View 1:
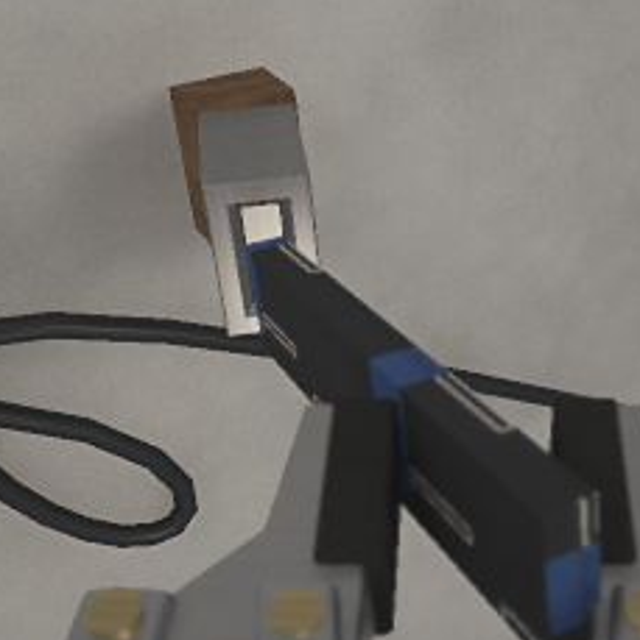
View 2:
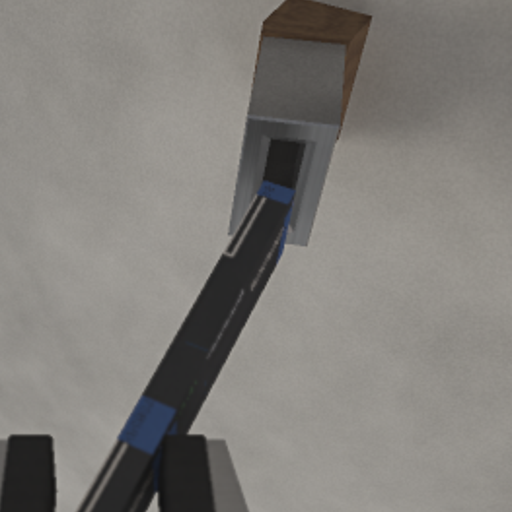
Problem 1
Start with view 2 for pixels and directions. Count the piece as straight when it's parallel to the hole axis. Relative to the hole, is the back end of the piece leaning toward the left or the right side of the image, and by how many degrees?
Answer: Toward the left side, 16 degrees

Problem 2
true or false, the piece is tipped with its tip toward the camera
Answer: true
